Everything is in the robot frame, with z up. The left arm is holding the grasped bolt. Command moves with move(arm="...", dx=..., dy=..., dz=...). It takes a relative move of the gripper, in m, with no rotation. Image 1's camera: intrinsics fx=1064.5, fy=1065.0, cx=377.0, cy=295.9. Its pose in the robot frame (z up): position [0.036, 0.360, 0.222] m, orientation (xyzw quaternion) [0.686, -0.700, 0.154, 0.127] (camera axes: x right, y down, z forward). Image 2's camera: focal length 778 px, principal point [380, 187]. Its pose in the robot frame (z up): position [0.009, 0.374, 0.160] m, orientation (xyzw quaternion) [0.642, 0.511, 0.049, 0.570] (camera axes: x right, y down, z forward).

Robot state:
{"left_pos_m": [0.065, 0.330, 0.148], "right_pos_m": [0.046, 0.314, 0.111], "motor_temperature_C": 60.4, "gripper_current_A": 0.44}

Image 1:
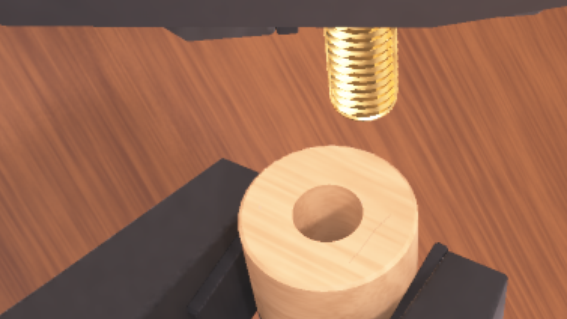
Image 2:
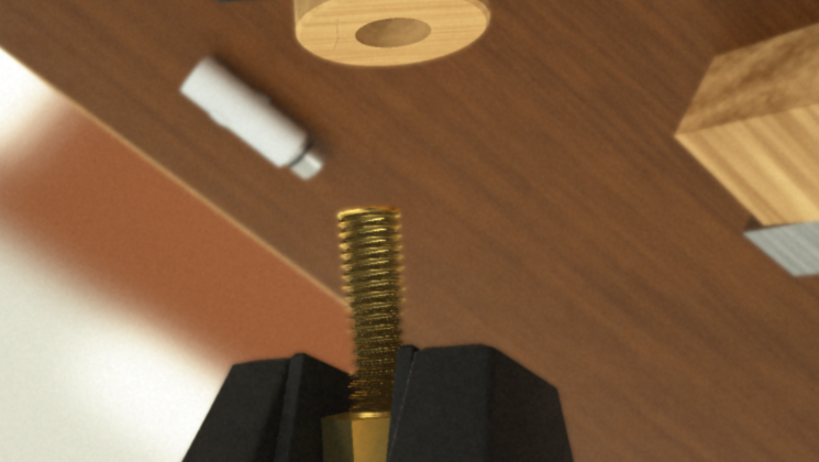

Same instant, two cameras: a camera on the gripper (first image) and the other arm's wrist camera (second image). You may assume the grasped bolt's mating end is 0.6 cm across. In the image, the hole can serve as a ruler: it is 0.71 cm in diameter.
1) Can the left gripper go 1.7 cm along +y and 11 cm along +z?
move(arm="left", dx=0.000, dy=0.017, dz=0.110)
